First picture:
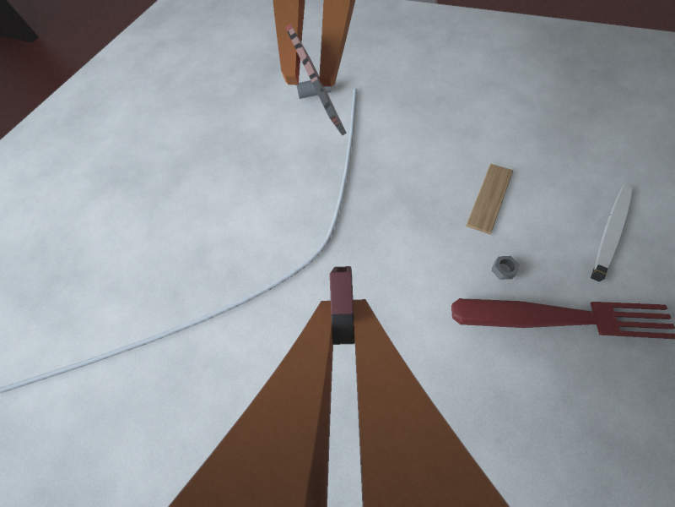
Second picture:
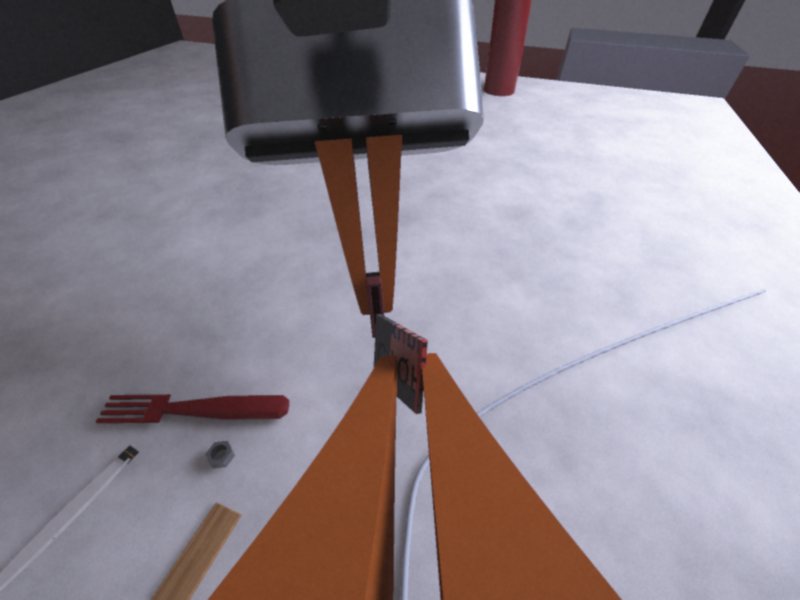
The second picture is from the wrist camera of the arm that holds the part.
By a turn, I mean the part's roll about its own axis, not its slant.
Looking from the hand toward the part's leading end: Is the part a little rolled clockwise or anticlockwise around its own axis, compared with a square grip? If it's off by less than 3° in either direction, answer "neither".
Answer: clockwise
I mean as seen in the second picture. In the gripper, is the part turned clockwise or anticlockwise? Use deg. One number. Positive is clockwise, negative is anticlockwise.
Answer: 9
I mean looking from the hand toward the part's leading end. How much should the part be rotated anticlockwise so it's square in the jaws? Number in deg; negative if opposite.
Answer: 9
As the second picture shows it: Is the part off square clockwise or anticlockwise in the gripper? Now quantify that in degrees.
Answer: clockwise, 9°
